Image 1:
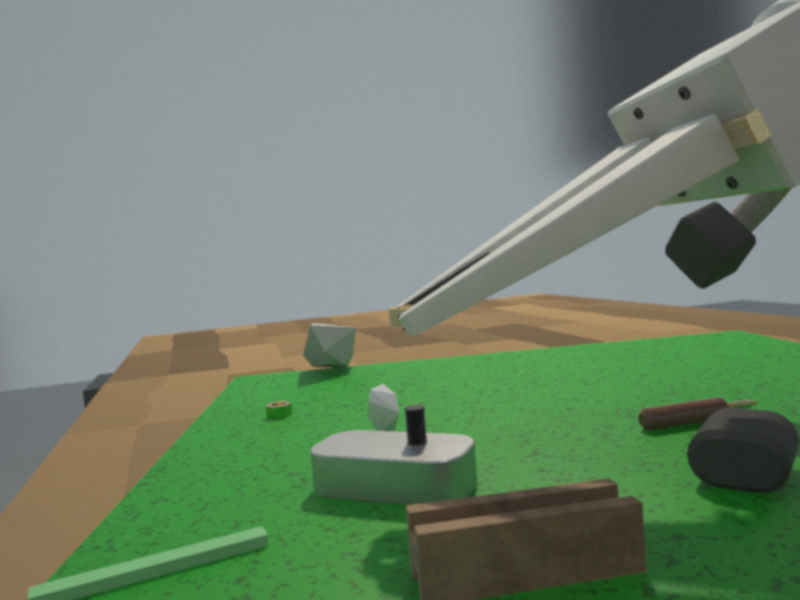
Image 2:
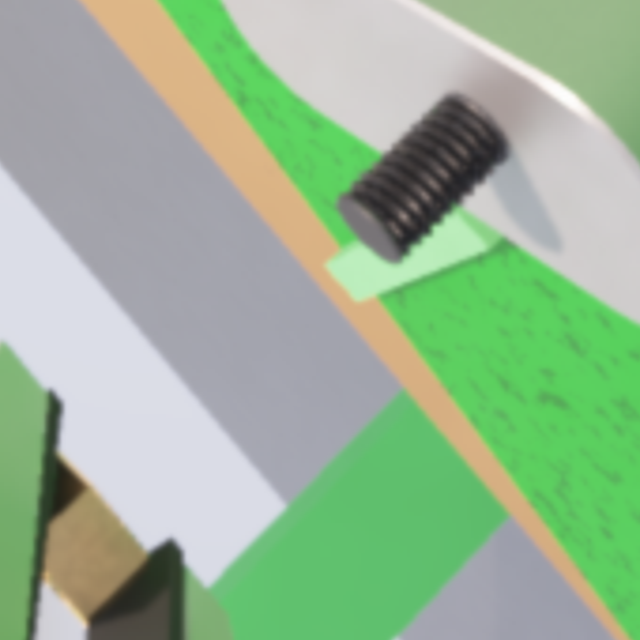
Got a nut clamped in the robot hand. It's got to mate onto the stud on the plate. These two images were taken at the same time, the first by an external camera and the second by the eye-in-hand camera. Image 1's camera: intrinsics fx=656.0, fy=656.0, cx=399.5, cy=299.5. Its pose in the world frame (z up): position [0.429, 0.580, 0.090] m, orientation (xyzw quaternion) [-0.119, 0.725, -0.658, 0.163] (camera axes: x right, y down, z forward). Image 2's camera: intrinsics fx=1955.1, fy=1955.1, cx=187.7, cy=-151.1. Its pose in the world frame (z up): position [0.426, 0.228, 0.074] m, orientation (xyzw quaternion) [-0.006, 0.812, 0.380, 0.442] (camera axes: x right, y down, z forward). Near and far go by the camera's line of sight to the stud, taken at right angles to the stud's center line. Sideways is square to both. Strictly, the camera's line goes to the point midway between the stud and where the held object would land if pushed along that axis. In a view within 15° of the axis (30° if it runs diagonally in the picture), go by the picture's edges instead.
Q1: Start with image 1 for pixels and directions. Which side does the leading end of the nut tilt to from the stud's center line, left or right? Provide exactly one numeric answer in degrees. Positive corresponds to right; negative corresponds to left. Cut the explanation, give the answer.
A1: -0.1
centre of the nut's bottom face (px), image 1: (407, 325)
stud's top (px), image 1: (414, 406)
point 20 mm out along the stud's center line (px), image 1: (410, 354)
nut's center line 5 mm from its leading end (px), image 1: (406, 311)
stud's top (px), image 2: (367, 233)
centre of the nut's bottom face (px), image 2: (95, 498)
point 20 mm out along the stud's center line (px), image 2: (195, 400)
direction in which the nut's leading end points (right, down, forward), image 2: [0.72, -0.61, 0.32]
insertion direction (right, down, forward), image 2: [0.72, -0.61, 0.32]
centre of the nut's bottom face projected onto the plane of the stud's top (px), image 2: (367, 233)
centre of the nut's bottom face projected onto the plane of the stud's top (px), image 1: (414, 406)
